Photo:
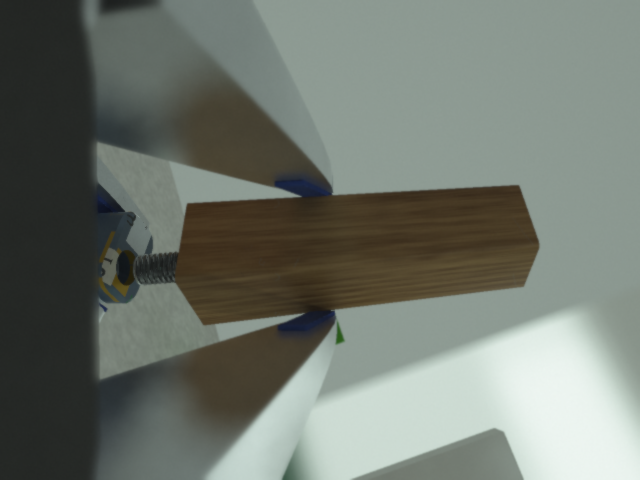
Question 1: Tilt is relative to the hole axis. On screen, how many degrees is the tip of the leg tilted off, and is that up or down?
4°, down
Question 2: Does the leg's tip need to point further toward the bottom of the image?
No
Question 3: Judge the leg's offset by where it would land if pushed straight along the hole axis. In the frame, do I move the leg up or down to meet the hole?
up
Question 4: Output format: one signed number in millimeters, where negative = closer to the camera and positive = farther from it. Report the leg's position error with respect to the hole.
1.3
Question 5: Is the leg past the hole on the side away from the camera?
Yes
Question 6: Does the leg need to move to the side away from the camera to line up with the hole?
No
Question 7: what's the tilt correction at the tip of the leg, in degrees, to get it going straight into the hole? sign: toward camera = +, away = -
-9°
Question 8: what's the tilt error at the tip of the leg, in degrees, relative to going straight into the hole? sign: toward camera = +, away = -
+9°
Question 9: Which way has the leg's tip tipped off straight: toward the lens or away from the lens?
Toward the lens, by 9°.
